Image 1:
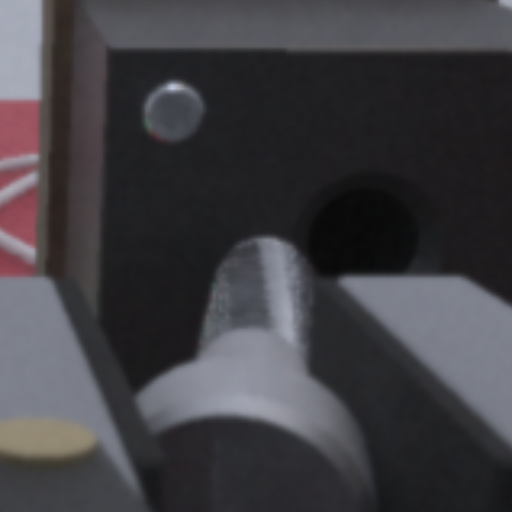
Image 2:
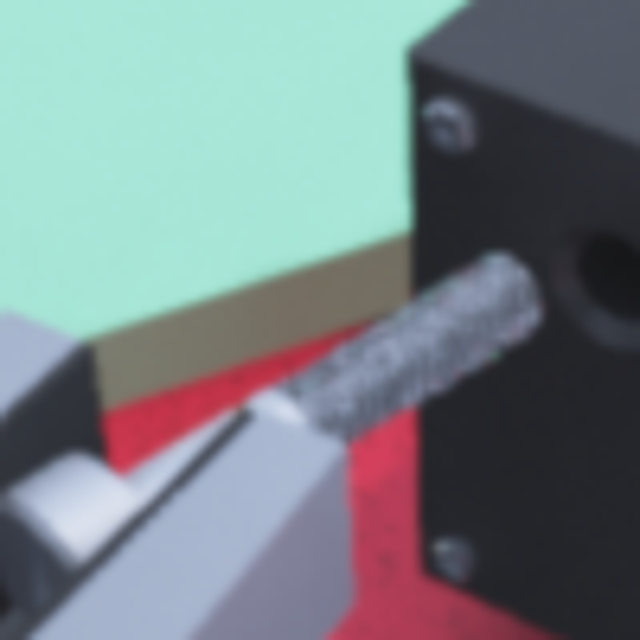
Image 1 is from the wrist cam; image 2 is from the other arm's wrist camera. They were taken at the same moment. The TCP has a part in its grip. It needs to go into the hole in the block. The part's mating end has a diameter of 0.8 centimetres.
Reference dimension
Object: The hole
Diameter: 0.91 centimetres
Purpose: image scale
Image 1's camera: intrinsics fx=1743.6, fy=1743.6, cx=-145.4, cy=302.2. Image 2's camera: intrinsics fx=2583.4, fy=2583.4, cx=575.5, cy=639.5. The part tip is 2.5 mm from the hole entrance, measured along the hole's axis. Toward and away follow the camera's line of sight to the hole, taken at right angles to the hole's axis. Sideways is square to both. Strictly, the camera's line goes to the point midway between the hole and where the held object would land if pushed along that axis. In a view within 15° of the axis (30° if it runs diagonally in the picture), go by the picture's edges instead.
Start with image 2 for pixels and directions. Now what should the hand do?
Tilt the part's tail end 9 degrees toward the bottom of the picture and 7 degrees toward the viewer, pivoting on its tip. Move the part 5.6 mm toward the bottom of the picture and 7.1 mm toward the viewer. Then guide it straight in.
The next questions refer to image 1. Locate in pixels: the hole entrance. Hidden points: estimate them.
[367, 246]
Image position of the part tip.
[264, 283]
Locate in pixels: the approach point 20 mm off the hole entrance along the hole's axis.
[429, 311]
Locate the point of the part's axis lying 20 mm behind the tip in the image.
[254, 354]
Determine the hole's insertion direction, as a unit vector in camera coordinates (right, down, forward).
[0.06, -0.26, 0.96]
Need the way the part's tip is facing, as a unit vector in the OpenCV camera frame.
[0.25, -0.26, 0.93]
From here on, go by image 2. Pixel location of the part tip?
[511, 293]
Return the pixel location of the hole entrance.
[608, 288]
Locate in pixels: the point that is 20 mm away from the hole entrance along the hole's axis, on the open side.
[482, 409]
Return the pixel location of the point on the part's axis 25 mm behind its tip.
[304, 421]
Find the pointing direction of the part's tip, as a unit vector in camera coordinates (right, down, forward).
[0.69, -0.51, 0.51]
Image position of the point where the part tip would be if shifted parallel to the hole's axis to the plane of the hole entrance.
[526, 279]
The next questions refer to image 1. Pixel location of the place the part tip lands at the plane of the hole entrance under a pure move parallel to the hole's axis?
[259, 276]
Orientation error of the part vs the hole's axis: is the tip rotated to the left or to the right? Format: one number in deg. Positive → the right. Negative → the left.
11
